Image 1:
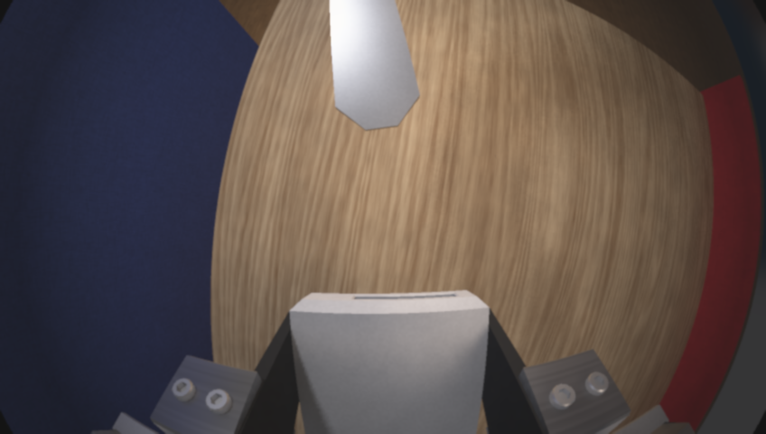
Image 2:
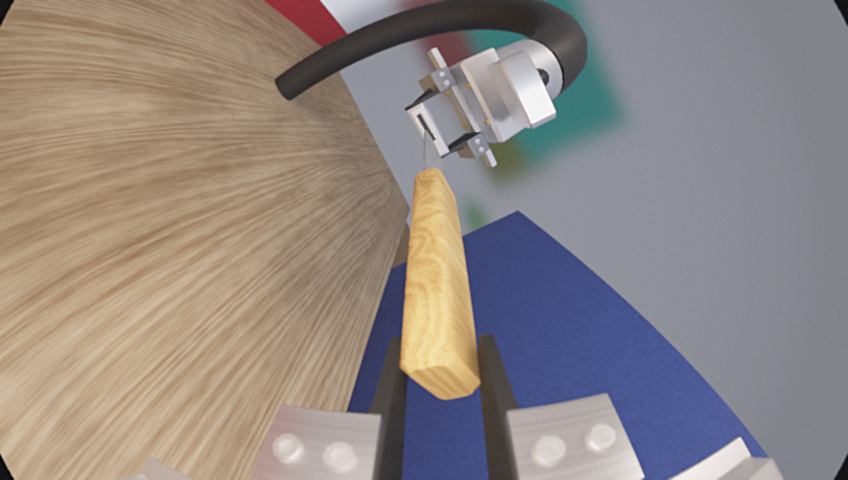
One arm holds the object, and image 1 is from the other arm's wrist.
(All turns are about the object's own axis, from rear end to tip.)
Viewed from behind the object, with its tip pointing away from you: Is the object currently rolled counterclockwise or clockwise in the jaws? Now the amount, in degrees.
Counterclockwise, 24°
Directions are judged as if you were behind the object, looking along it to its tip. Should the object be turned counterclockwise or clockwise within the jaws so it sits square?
Clockwise
